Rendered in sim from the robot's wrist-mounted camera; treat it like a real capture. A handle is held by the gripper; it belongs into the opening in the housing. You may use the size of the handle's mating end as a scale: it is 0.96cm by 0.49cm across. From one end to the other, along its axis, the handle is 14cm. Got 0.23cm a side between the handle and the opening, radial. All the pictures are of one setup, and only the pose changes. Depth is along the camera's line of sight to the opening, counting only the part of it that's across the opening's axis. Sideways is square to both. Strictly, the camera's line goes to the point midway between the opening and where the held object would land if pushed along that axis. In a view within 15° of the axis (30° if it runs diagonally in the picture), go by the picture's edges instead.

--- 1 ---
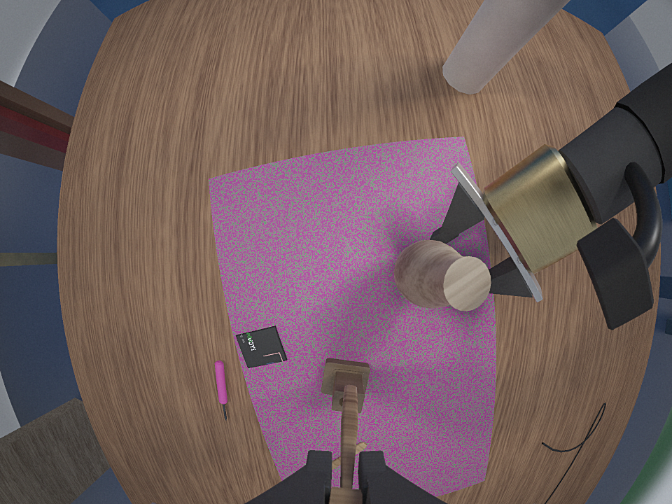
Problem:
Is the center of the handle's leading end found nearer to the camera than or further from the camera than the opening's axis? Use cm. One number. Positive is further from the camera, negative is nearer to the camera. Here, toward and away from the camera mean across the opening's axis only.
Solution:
-1.48

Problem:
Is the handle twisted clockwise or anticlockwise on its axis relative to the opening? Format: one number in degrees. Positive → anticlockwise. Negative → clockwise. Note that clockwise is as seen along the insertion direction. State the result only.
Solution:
1

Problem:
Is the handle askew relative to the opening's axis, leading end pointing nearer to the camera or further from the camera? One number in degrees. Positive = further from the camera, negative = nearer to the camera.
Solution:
7

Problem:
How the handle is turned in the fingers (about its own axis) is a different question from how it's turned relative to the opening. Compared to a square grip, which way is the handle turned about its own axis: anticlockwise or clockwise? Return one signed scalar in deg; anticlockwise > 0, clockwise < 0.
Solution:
-7
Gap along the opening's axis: 0.06 cm

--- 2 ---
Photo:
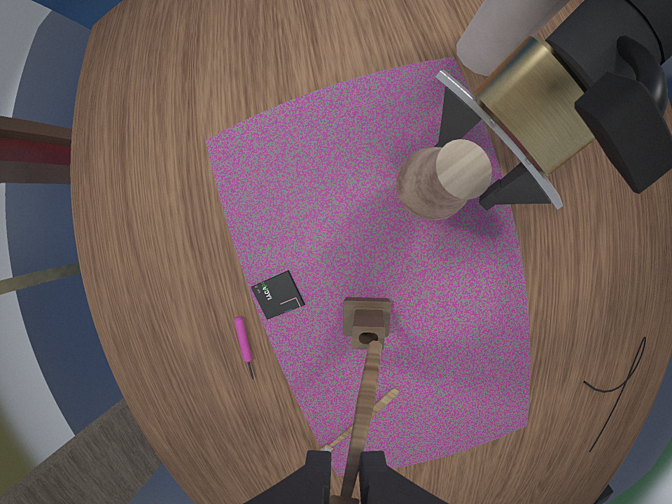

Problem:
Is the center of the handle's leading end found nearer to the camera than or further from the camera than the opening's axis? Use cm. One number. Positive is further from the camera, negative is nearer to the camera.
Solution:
0.04

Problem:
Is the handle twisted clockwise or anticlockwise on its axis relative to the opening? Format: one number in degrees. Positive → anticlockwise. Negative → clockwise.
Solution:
0

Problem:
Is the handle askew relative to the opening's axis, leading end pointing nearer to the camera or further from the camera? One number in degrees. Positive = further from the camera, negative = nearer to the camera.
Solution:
-7

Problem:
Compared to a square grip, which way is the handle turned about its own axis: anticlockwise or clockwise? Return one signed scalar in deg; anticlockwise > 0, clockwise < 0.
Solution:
1
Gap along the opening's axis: 0.60 cm

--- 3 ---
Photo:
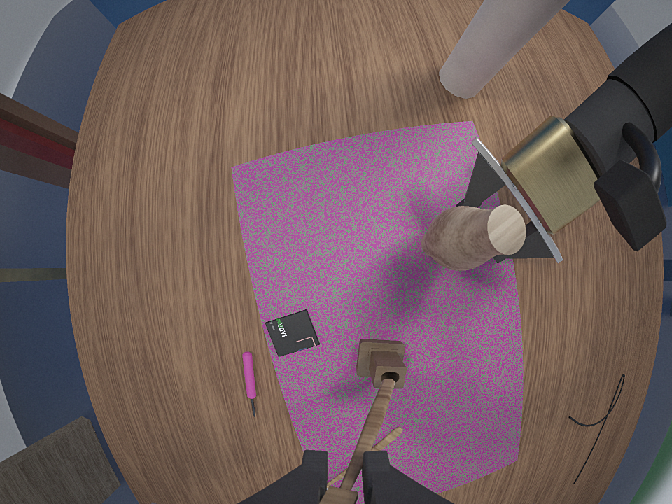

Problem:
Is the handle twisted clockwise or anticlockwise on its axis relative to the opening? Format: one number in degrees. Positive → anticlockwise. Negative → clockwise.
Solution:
5

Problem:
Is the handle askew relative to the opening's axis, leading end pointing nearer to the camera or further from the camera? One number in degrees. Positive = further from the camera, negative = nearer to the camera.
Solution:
8

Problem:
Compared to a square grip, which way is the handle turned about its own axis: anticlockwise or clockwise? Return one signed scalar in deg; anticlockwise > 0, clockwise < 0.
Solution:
0
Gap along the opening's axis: 0.46 cm

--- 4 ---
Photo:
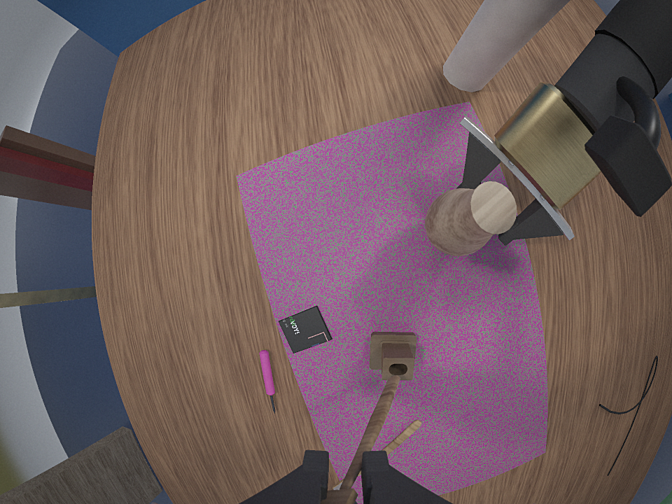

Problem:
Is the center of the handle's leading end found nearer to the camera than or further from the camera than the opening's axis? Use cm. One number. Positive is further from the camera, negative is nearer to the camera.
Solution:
0.37

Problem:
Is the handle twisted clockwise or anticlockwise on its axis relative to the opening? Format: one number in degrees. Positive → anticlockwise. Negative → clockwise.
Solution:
29

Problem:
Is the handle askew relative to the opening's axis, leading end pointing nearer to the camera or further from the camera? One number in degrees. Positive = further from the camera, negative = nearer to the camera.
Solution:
3

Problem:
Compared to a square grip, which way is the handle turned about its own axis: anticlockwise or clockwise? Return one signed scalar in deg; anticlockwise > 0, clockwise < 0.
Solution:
28
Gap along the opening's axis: 0.53 cm

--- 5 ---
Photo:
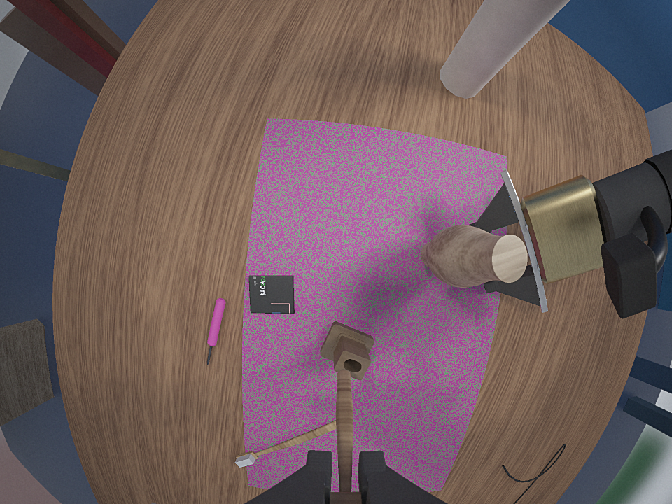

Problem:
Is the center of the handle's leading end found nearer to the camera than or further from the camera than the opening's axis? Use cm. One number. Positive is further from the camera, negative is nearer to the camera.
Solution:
0.14

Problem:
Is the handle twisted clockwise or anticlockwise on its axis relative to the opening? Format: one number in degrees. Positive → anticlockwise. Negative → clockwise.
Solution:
25

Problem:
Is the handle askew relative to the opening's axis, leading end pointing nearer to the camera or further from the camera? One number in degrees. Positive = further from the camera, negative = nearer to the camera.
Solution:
1

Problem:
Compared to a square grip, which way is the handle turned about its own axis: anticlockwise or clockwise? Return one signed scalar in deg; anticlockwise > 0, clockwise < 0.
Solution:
2
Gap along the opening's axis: 0.51 cm
